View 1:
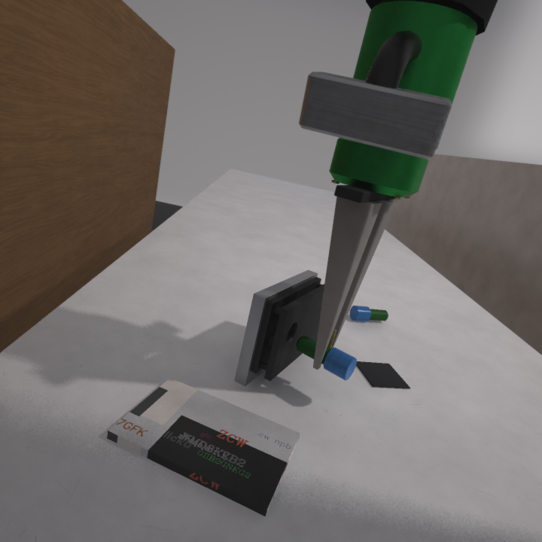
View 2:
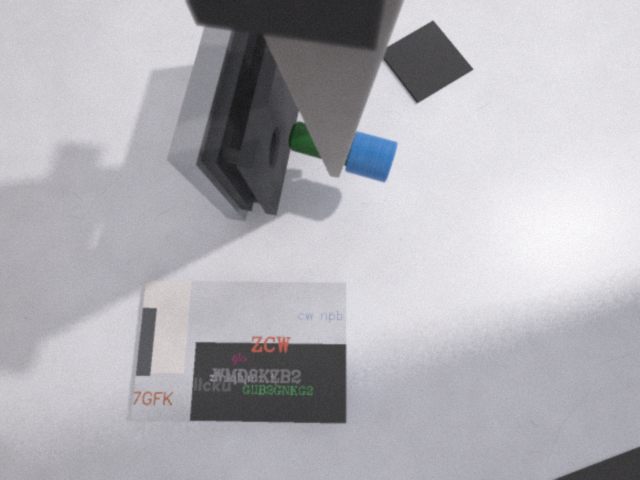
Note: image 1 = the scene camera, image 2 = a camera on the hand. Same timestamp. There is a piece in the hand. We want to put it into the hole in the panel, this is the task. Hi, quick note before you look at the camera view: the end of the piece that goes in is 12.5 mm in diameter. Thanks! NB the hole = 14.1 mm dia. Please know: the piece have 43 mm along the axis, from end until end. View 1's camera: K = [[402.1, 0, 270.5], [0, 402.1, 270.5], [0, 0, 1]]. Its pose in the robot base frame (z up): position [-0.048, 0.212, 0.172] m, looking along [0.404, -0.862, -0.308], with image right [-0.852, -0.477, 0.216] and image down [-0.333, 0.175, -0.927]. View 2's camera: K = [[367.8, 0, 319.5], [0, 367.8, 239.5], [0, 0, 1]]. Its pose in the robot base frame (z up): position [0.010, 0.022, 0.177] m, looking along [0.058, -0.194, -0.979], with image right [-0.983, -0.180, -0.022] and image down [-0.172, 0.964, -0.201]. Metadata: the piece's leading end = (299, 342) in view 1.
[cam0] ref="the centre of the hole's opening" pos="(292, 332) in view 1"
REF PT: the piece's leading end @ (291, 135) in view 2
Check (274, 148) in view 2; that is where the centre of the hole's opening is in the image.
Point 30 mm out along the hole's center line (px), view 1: (330, 349)
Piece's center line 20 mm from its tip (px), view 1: (322, 354)
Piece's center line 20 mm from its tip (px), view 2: (337, 147)
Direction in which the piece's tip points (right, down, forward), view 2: [-0.95, -0.29, 0.08]
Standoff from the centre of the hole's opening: 3.5 mm
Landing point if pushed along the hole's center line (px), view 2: (283, 133)
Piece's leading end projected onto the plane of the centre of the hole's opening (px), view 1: (295, 340)
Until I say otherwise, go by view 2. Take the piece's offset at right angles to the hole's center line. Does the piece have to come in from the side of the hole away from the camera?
Yes
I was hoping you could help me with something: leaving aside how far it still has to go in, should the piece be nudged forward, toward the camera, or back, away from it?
forward
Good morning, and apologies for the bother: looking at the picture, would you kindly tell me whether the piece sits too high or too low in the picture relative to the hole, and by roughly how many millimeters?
Too high, by 6.3 mm
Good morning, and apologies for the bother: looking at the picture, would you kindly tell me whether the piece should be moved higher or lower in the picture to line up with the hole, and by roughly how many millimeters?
Lower, by 6.3 mm
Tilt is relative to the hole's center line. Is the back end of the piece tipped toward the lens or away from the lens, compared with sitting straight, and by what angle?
Toward the lens, 3°
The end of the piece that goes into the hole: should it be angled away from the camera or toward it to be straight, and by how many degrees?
Toward the camera, 3°
